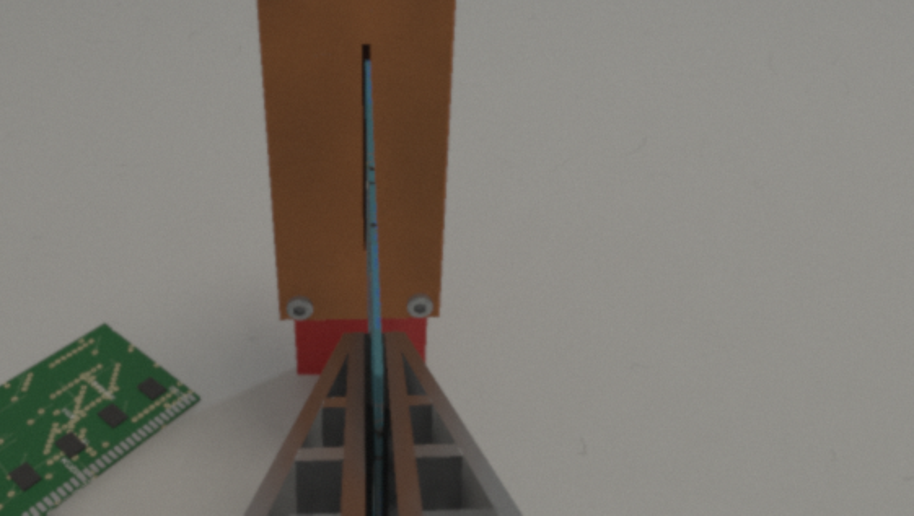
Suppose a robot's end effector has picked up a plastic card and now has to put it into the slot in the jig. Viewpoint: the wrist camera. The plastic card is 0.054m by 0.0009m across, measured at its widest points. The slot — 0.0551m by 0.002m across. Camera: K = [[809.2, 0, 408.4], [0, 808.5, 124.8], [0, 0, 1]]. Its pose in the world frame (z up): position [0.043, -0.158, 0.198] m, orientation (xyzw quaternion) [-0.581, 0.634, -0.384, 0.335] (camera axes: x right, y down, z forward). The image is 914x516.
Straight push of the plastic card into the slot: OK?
Yes. It's lined up and straight, so guide it straight in.
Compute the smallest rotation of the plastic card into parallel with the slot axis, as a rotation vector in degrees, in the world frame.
[0, 0, 0]
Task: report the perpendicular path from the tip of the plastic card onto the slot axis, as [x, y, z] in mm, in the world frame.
[0.0, 0.3, 0.0]
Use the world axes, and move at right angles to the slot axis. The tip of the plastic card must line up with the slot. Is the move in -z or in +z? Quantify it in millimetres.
0 mm
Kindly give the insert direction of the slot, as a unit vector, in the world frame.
[1.00, -0.05, 0.00]
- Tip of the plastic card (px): (368, 172)
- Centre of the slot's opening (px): (366, 154)
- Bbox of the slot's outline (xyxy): [361, 45, 371, 249]
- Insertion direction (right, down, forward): [-0.05, -0.48, 0.88]
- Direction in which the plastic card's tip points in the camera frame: [-0.06, -0.48, 0.88]
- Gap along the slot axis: 8 mm
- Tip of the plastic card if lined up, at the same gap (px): (366, 172)
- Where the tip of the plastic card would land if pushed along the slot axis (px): (368, 154)
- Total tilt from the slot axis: 0.3 degrees
